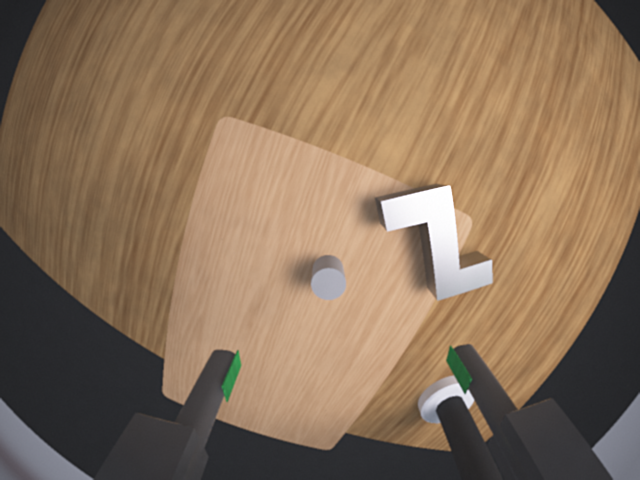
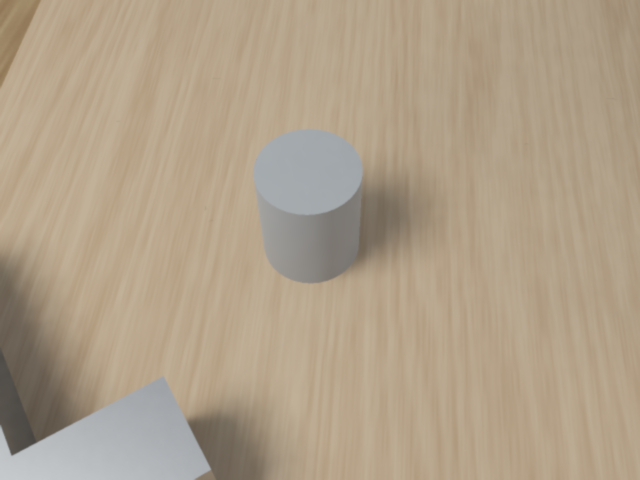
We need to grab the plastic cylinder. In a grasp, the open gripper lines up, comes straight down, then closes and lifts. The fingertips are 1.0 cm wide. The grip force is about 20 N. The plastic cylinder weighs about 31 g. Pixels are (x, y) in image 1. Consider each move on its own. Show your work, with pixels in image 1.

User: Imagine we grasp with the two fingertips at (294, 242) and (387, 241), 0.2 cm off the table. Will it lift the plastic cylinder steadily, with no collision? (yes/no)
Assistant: Way in: clear.
Between the pads: nothing. They close 1.0 cm to the side of it.
Answer: no

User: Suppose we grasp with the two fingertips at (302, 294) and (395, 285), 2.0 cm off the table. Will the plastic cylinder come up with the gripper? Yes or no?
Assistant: Way in: clear.
The fingers overlap it by 2.0 cm from their tips.
They only catch its edge, so the first finger pushes it aside.
Answer: No

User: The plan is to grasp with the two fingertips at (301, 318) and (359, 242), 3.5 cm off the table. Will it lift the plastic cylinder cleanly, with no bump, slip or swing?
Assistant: Way in: clear.
The fingers overlap it by 0.5 cm from their tips.
Width at the pads: 3.2 cm
Once gripped, the pads press on it head-on.
Weight: about 31 g
Center of mass: (328, 276), 0.1 cm horizontally from the middle of where it's gripped
The pads can hold that.
Answer: Yes

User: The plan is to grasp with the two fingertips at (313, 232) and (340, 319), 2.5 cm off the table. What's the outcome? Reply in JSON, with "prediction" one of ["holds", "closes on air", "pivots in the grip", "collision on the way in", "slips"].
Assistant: Way in: clear.
The fingers overlap it by 1.5 cm from their tips.
Width at the pads: 3.2 cm
Once gripped, the pads press on it head-on.
Weight: about 31 g
Center of mass: (328, 276), 0.1 cm horizontally from the middle of where it's gripped
The pads can hold that.
Answer: {"prediction": "holds"}

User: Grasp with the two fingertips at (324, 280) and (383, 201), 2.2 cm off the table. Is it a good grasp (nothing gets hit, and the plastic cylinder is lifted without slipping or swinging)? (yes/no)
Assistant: Way in: a finger hits the plastic cylinder at (320, 286).
Answer: no

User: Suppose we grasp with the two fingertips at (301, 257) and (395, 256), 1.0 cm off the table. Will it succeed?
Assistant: Way in: clear.
The fingers overlap it by 3.0 cm from their tips.
They only catch its edge, so the first finger pushes it aside.
Answer: No
